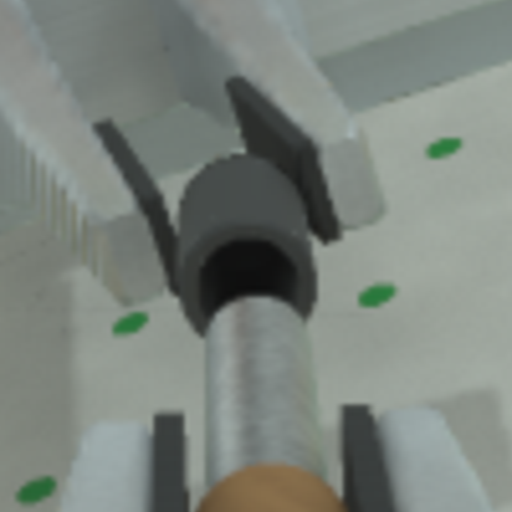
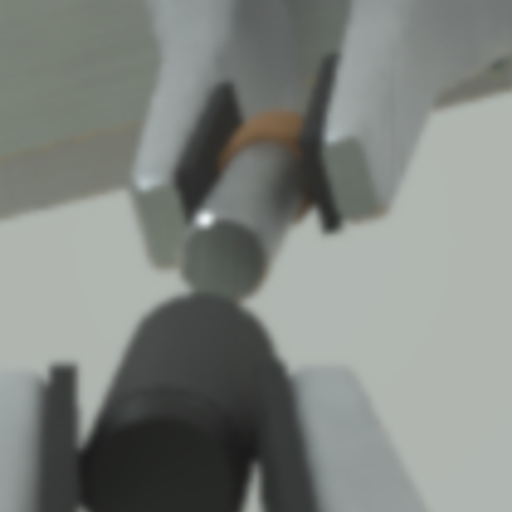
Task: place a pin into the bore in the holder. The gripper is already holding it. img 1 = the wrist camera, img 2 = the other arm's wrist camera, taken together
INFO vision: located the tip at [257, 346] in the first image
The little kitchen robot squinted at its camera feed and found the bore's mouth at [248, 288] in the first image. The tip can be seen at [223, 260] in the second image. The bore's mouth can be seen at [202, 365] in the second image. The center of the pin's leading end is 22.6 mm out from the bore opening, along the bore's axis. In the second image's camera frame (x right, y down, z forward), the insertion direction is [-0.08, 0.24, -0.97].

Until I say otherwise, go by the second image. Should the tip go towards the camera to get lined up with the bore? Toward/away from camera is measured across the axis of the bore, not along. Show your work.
The second image: tip at [223, 260], bore at [202, 365]
The first image: tip at [257, 346], bore at [248, 288]
Let g be the gap along the axis, d the offset away from the second image's camera, and s the offset to the right in the second image
s ≈ -1.1 mm
In the second image it looks 8.0 mm out along the axis: 0.3 g - 0.95 d - 0.01 s = 8.0
In the first image it looks 3.9 mm out along the axis: 0.24 g + 0.83 d + 0.5 s = 3.9
Solving: g = 22.8 mm, d = -1.2 mm
=> No
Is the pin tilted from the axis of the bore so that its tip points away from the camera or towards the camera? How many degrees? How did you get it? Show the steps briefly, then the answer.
Tip at [223, 260]
30 mm back along its center line: [262, 190]
If it were straight, that would be at [255, 173]
The difference has a component of 13.5 px away from the camera
At about 11.33 px/mm, that's 13.5 / 11.33 = 1.2 mm
Its back end leans asin(1.2 / 30) = 2° that way, so its tip points towards the camera
=> Towards, 2 degrees
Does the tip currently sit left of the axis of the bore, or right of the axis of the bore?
Left
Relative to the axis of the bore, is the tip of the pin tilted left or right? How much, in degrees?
Left, 2 degrees
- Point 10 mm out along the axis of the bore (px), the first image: [251, 322]
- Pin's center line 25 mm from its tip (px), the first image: [266, 479]
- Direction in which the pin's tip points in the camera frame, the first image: [-0.05, -0.29, 0.96]
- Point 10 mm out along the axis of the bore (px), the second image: [216, 325]
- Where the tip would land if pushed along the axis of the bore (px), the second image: [193, 343]
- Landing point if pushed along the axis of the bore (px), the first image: [249, 266]
